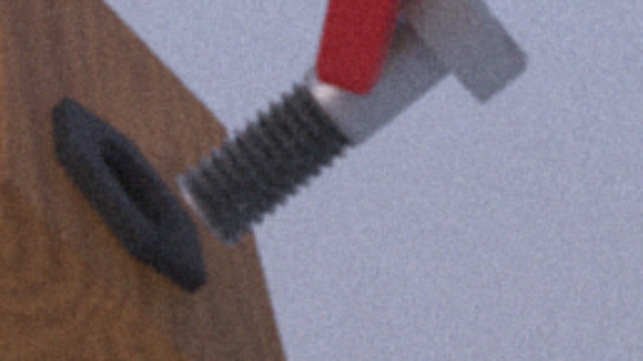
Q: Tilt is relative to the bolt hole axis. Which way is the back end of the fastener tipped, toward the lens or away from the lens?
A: Away from the lens

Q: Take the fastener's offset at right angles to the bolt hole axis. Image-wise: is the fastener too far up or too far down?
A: Too far down

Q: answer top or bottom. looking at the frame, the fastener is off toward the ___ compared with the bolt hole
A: bottom
